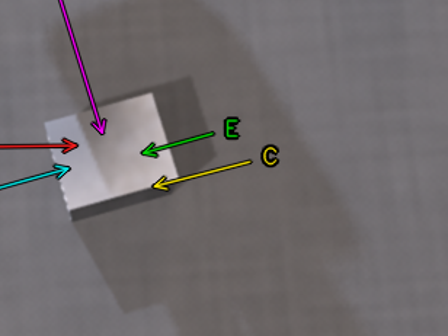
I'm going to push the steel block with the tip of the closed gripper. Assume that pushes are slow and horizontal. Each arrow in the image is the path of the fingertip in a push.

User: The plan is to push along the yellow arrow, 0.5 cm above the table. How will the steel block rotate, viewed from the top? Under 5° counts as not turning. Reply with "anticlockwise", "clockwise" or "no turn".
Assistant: clockwise
